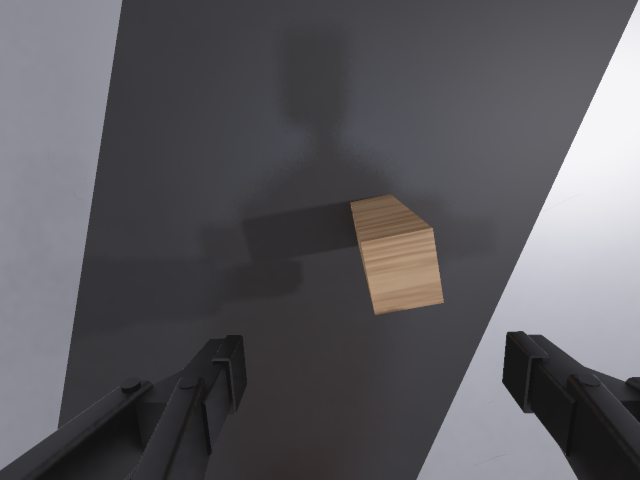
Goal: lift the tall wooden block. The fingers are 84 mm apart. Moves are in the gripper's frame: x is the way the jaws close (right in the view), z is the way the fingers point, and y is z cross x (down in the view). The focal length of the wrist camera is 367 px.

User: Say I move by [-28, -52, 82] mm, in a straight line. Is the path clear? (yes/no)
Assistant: no

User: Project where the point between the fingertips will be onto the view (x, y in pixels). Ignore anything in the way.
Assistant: [301, 181]
